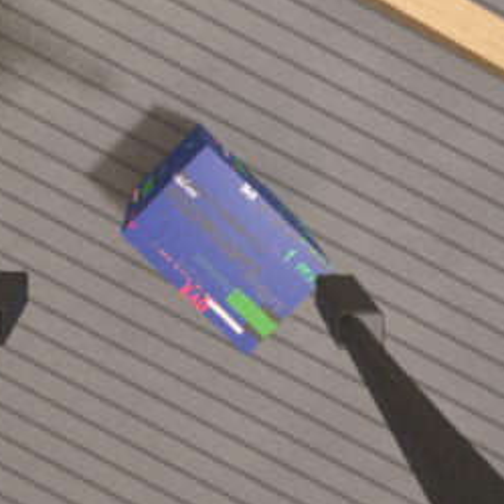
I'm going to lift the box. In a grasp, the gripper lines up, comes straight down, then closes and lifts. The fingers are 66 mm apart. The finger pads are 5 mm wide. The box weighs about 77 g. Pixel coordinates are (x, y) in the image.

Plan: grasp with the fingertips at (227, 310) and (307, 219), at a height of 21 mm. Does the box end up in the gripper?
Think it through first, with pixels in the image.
Way in: clear.
The fingers overlap it by 46 mm from their tips.
Width at the pads: 56 mm
Once gripped, the pads press on it head-on.
Weight: about 77 g
Center of mass: (220, 226), 38 mm horizontally from the middle of where it's gripped
The pads can hold that.
Answer: Yes
